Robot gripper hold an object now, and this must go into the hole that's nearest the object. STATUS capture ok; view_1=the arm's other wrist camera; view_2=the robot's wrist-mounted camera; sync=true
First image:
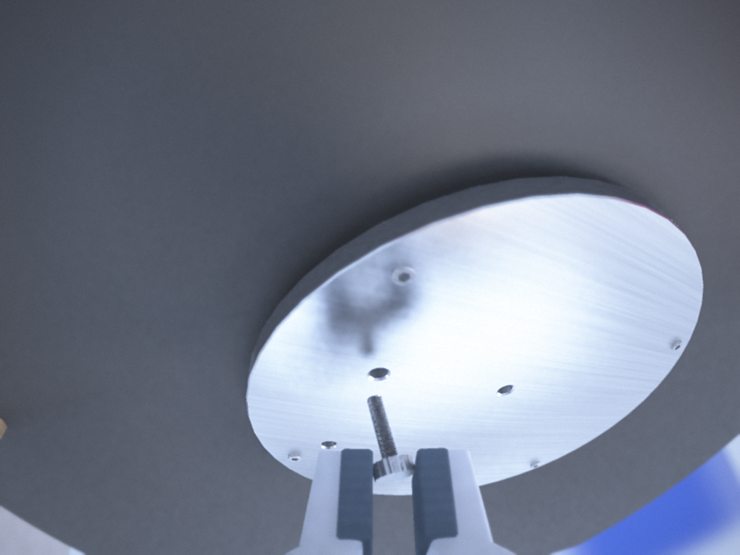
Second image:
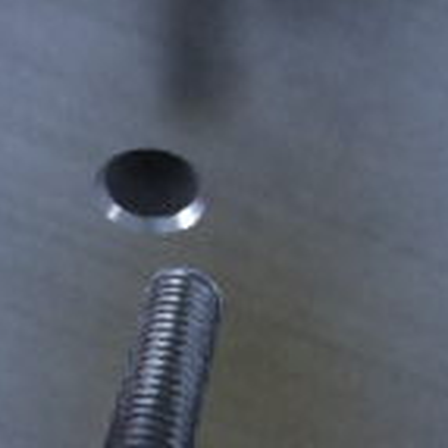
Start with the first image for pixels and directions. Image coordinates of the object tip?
(374, 398)
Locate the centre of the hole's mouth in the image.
(378, 374)
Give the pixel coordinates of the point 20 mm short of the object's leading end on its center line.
(395, 475)
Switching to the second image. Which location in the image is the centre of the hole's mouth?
(151, 191)
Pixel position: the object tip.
(184, 296)
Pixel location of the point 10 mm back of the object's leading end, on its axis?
(150, 442)
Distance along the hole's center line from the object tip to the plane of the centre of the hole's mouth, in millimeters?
6.9 mm
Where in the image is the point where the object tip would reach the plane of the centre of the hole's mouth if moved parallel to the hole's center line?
(189, 194)
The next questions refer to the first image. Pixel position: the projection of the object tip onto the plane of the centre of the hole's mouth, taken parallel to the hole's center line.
(371, 375)
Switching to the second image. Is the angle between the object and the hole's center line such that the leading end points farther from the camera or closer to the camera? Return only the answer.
farther
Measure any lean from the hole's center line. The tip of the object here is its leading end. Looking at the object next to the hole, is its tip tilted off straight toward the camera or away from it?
Its tip is tilted off away from the camera.
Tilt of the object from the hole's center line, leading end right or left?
right
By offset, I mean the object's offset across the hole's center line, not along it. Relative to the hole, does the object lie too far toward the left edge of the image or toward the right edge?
It lies too far toward the right edge.
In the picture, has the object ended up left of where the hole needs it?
No
